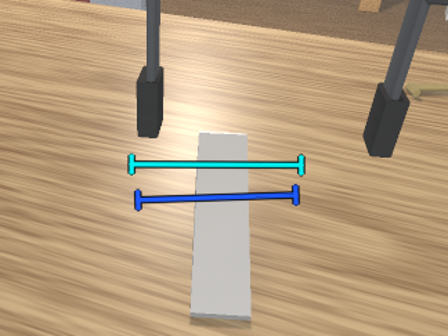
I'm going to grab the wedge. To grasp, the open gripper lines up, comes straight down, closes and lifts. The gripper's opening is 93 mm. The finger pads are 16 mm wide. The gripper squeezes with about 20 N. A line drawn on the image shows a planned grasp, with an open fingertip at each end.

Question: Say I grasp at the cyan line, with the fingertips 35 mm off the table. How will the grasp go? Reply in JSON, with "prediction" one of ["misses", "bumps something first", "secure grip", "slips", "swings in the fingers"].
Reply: {"prediction": "misses"}
